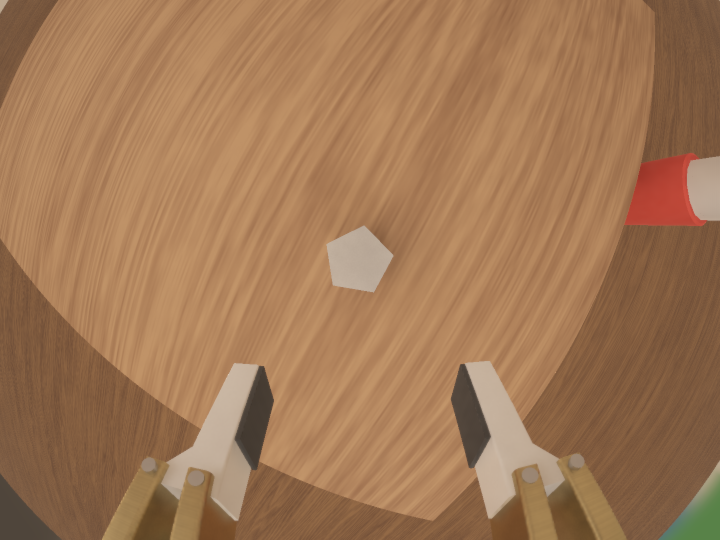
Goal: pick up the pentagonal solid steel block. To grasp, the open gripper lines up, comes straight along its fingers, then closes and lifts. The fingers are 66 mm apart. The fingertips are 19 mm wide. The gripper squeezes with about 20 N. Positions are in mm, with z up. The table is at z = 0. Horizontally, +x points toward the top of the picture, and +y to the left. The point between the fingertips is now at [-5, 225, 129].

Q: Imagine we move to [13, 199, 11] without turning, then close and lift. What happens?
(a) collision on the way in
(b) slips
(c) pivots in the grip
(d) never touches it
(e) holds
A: a

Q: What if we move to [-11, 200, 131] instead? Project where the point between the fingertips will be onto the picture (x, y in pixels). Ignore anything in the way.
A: [434, 400]

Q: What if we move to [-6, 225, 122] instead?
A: [362, 378]

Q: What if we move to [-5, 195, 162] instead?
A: [478, 436]

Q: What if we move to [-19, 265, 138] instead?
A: [248, 426]
